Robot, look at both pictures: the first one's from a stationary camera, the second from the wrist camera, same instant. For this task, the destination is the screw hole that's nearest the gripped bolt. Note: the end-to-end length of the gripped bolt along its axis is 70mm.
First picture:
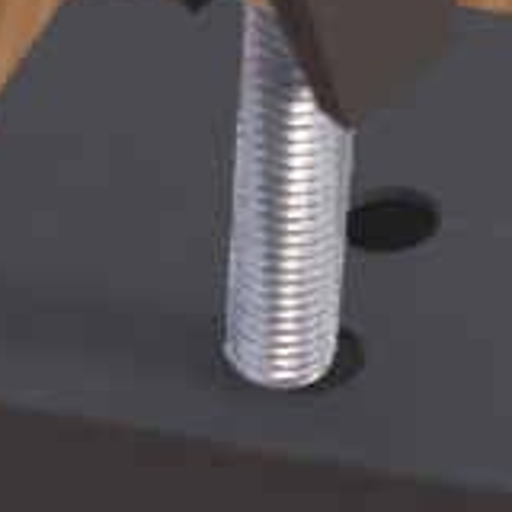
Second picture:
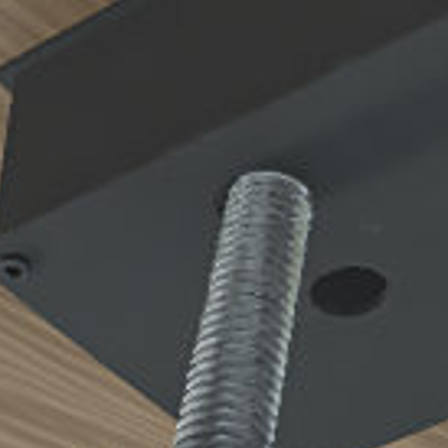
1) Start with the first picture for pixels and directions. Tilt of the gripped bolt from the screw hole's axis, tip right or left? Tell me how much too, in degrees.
left, 7 deg
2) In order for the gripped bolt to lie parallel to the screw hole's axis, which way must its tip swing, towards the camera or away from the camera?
towards
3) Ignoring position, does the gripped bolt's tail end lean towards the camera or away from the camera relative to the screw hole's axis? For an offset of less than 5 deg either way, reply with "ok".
towards
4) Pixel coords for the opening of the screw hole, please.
(309, 357)
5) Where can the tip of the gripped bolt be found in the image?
(280, 350)
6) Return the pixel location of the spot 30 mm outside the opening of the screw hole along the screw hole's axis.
(285, 137)
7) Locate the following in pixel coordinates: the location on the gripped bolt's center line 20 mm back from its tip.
(289, 223)
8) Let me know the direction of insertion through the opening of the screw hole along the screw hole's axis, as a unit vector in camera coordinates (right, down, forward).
[0.03, 0.81, 0.59]
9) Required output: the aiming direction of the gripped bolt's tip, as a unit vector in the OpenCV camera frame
[-0.11, 0.71, 0.69]
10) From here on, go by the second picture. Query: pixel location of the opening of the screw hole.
(258, 202)
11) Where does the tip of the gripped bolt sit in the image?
(272, 196)
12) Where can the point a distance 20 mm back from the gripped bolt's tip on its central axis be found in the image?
(249, 307)
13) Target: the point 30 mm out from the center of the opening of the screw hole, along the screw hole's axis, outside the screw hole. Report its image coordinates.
(269, 372)
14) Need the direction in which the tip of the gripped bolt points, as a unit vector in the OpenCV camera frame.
[0.06, -0.61, 0.79]
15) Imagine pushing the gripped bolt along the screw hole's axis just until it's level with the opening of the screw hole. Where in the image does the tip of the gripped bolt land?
(271, 190)
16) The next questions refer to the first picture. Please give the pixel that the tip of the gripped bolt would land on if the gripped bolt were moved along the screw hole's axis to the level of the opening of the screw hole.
(281, 358)
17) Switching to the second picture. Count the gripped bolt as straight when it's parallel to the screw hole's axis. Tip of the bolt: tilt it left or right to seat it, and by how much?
Left by 11°
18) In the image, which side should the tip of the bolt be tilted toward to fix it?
Left
